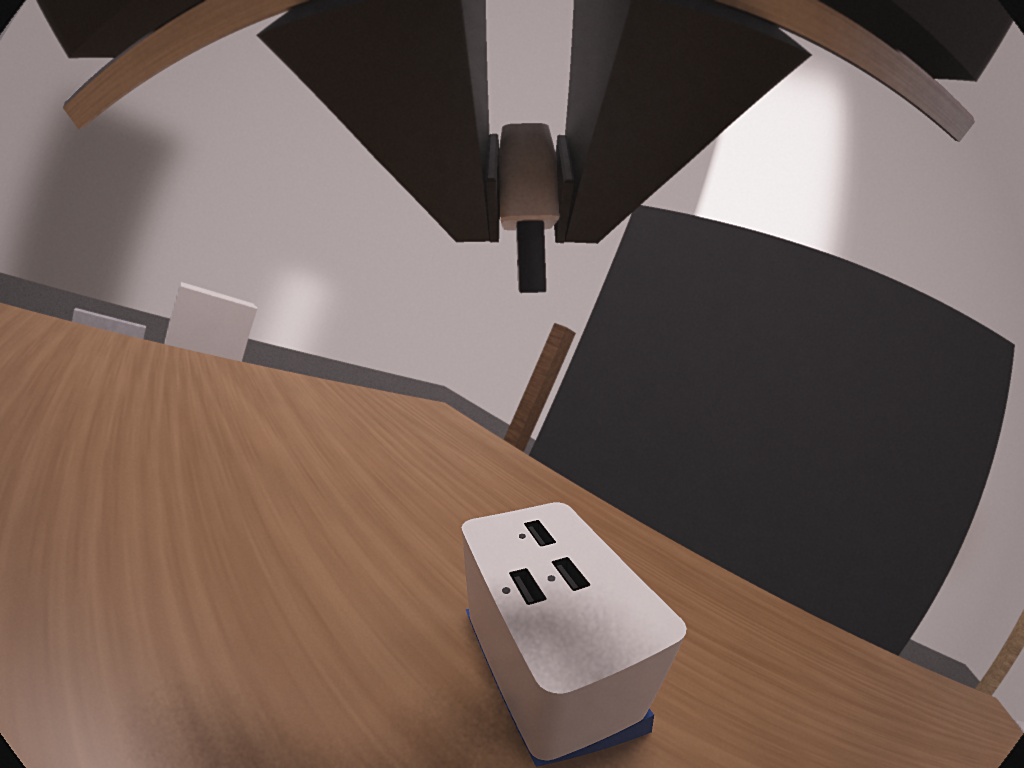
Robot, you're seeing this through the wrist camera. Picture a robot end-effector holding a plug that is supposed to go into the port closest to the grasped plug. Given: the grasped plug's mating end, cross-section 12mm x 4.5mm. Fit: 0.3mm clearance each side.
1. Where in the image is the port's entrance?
(527, 585)

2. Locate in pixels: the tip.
(531, 291)

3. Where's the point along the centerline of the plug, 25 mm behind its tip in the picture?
(525, 156)

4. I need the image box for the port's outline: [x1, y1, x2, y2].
[508, 567, 547, 605]

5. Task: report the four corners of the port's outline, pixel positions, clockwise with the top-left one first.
(508, 572), (527, 567), (547, 599), (527, 605)

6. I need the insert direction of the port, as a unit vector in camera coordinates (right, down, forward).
[0.00, 0.97, 0.25]

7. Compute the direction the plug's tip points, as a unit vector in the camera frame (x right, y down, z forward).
[0.04, 0.96, 0.27]

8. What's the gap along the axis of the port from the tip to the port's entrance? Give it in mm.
67 mm

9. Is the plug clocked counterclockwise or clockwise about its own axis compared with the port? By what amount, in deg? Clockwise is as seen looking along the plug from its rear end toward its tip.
Clockwise, 21°

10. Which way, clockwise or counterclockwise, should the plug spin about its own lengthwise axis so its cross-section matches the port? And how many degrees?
Counterclockwise, 21°

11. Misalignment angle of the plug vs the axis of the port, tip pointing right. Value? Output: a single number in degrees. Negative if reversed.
2

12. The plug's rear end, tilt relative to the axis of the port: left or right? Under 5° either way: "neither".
neither

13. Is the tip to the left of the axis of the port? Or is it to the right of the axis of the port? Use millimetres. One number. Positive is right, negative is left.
0

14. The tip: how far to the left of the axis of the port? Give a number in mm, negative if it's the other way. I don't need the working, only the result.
0
